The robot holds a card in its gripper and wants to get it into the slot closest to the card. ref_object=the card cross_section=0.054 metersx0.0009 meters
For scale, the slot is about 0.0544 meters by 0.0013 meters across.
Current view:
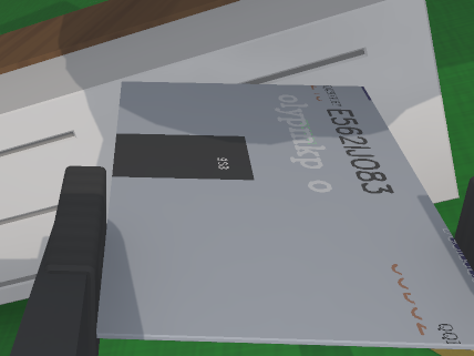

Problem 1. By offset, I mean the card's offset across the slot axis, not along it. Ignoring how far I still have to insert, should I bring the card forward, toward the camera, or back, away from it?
I should bring it back.

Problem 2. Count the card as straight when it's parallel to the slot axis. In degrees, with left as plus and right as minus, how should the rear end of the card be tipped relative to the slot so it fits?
+3°

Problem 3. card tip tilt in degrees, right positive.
-3

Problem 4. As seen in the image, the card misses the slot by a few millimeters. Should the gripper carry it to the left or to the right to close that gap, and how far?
To the right, 2 mm

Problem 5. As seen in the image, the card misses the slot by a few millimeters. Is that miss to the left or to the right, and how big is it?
To the left, 2 mm

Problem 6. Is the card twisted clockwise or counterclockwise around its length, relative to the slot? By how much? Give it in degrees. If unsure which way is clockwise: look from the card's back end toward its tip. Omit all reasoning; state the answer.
Clockwise, 20°

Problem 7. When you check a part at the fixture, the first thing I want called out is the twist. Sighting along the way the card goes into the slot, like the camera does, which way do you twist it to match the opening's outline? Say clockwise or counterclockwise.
counterclockwise
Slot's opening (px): (248, 85)
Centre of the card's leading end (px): (241, 85)
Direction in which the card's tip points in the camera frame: [0.04, -0.50, 0.87]
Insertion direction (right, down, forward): [0.09, -0.47, 0.88]
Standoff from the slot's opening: 10 mm
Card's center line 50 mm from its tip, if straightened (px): (254, 192)
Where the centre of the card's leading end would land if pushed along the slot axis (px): (240, 70)
